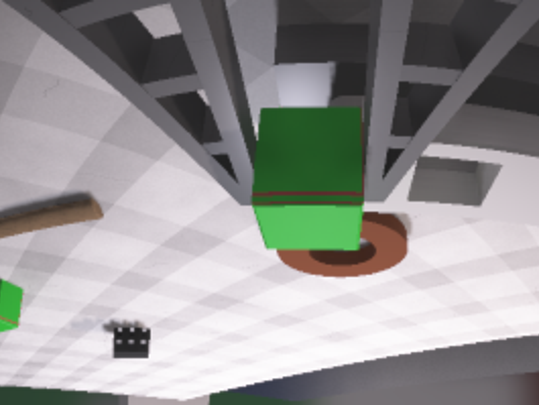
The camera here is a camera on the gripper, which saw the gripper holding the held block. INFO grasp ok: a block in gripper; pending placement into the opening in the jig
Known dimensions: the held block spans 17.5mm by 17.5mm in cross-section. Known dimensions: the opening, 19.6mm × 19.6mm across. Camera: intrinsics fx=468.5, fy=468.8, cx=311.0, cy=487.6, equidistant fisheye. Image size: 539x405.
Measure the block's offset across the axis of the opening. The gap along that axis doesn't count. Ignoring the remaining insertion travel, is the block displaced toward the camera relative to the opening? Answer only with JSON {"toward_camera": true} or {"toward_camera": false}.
{"toward_camera": true}
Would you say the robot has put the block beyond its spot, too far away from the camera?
No
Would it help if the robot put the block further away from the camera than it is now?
Yes
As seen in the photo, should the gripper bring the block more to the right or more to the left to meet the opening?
It should bring it more to the right.
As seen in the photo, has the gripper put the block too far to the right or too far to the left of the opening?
It has put it too far to the left.
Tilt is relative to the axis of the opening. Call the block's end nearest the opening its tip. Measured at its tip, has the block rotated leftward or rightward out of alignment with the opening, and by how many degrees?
Rightward, 2°
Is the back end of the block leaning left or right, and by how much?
Left, 2°
